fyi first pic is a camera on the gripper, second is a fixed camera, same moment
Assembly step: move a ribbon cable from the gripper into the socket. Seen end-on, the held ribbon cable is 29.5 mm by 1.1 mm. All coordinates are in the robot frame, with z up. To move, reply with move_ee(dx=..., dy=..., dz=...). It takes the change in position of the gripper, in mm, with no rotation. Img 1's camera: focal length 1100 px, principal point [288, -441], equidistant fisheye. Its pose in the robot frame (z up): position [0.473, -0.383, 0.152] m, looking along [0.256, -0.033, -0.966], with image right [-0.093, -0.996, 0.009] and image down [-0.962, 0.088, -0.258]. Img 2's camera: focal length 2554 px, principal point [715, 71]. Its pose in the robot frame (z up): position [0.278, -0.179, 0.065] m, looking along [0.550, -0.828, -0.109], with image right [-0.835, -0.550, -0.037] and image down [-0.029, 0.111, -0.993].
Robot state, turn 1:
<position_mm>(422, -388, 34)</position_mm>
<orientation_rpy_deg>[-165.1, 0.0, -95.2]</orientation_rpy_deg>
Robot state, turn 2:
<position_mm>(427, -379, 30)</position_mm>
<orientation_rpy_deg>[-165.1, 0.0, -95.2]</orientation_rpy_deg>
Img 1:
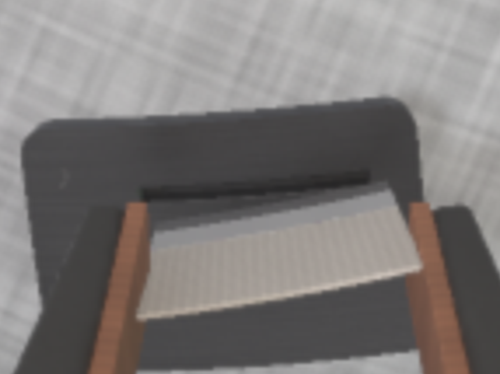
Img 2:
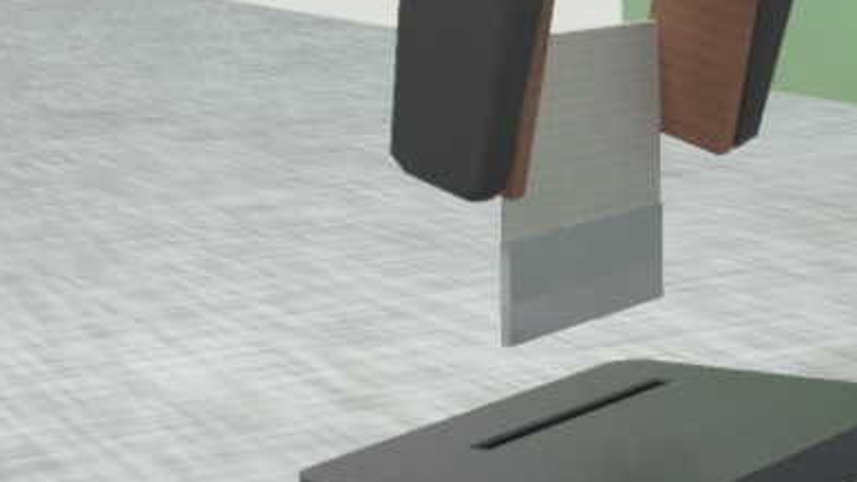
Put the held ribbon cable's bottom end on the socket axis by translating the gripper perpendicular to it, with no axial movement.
move_ee(dx=0, dy=2, dz=0)

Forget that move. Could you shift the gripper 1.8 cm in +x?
move_ee(dx=18, dy=0, dz=0)
